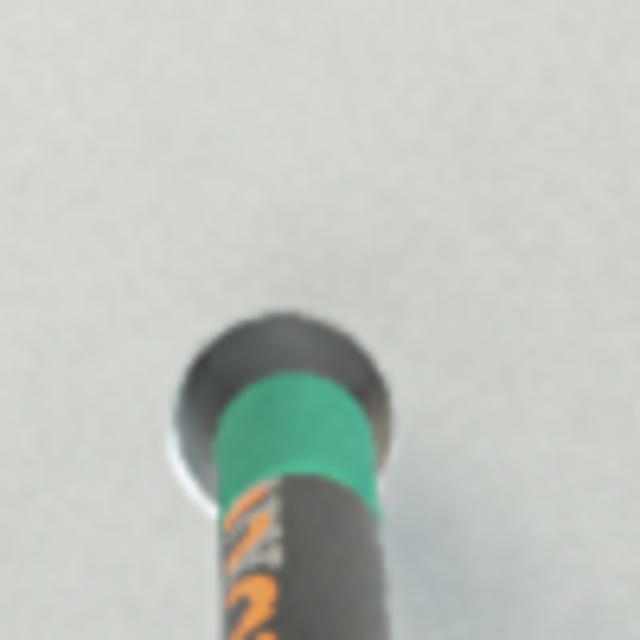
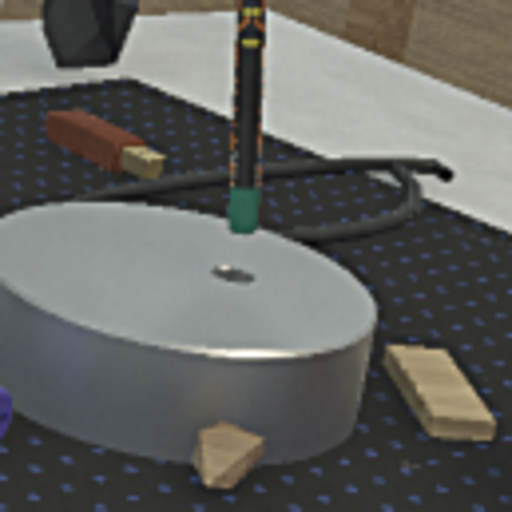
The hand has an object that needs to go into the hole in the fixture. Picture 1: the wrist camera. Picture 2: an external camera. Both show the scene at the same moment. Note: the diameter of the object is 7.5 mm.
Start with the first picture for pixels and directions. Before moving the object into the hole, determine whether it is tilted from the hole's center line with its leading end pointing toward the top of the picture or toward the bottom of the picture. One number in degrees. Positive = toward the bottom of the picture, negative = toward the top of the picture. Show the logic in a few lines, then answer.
Leading end at (293, 438)
20 mm back along its center line: (305, 623)
If it were straight, that would be at (283, 547)
The difference has a component of 78.1 px toward the bottom of the picture
At about 22.07 px/mm, that's 78.1 / 22.07 = 3.5 mm
Its back end leans asin(3.5 / 20) = 10° that way, so its leading end points toward the top of the picture
=> -10

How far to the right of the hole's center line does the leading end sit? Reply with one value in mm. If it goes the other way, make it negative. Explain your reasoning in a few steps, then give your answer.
Leading end at (293, 438), hole at (283, 425)
Gap along the axis ≈ 12.3 mm
Pushed straight in, it lands at (298, 380)
Its miss has a component of 15.8 px right
Scale that way ≈ 19.72 px/mm
Offset = 15.8 / 19.72 = 0.8 mm
=> 0.8

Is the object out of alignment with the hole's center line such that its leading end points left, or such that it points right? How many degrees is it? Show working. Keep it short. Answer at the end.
Leading end at (293, 438)
20 mm back along its center line: (305, 623)
If it were straight, that would be at (283, 547)
The difference has a component of 21.0 px right
At about 22.74 px/mm, that's 21.0 / 22.74 = 0.9 mm
Its back end leans asin(0.9 / 20) = 3° that way, so its leading end points left
=> Left, 3 degrees

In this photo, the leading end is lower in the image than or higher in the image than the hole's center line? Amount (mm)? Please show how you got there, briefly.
Leading end at (293, 438), hole at (283, 425)
Gap along the axis ≈ 12.3 mm
Pushed straight in, it lands at (298, 380)
Its miss has a component of 44.1 px toward the top of the picture
Scale that way ≈ 19.46 px/mm
Offset = 44.1 / 19.46 = 2.3 mm
=> Higher, 2.3 mm
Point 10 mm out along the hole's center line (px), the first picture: (278, 473)
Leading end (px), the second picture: (243, 232)
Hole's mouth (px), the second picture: (232, 274)
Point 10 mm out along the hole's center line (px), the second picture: (239, 238)
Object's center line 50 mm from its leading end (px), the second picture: (250, 38)
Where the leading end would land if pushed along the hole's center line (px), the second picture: (234, 277)
